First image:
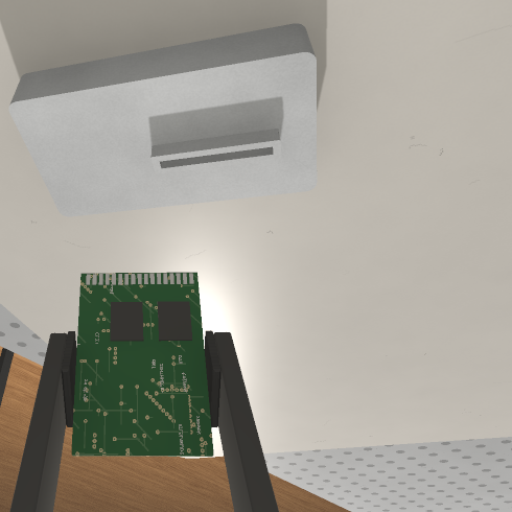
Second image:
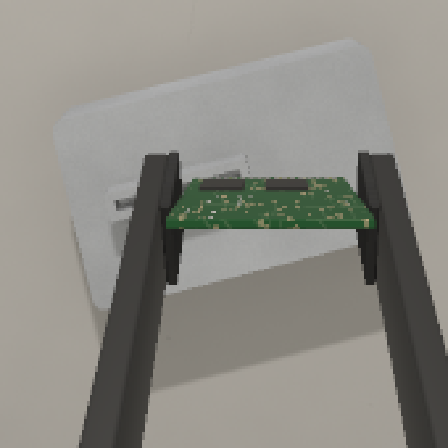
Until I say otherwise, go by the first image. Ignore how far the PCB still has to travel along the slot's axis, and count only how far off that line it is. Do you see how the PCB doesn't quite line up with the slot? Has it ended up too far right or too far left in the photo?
It's ended up too far left.

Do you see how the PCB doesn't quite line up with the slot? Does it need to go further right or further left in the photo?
It needs to go further right.

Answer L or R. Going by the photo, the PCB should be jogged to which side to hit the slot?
R

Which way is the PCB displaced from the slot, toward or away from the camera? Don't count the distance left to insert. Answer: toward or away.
away

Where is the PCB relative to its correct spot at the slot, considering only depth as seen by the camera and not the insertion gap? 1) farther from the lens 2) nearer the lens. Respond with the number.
1

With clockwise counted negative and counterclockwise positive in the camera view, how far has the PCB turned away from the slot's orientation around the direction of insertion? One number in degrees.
-13°

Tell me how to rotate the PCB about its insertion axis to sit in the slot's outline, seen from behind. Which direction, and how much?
Counterclockwise, 13 degrees

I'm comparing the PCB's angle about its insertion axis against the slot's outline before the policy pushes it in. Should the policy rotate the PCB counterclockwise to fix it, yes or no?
Yes.

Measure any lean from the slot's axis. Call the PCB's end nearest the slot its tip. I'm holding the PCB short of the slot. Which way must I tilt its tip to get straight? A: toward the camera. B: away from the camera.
B

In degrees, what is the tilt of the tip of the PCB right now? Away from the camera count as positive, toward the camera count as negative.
-10°

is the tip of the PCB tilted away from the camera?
no

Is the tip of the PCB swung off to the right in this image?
No.

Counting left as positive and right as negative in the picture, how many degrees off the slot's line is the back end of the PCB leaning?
-4°

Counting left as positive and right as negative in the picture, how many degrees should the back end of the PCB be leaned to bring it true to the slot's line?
4°
